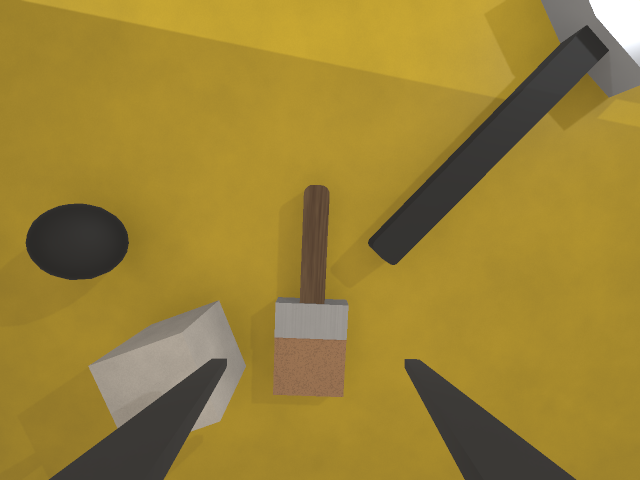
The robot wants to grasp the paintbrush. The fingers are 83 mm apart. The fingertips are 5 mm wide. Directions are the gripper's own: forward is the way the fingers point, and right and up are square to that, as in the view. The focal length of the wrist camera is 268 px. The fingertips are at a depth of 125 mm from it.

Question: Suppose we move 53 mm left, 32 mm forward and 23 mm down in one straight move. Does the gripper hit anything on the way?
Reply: Yes.

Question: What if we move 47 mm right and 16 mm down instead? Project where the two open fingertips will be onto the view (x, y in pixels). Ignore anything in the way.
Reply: (328, 393) and (502, 394)

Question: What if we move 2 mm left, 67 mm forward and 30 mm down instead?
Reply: (256, 350) and (370, 350)

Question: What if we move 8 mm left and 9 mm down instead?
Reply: (210, 379) and (387, 380)

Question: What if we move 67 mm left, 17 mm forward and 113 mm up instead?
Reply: (95, 121) and (266, 123)
